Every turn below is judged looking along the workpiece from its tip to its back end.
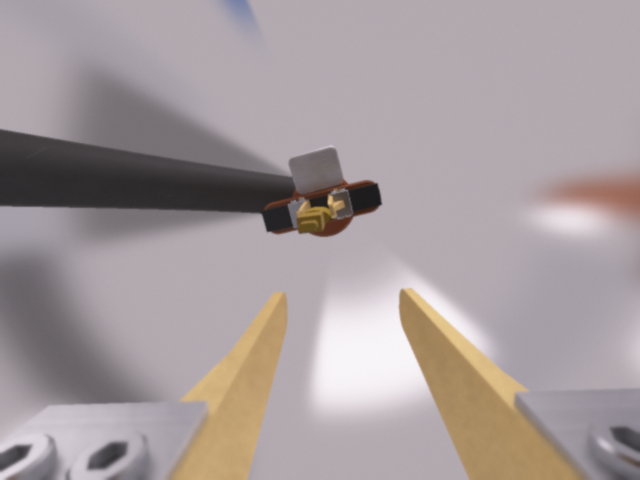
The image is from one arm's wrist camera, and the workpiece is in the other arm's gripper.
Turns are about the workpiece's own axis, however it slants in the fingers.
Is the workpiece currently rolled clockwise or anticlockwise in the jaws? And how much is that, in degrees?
6 degrees clockwise
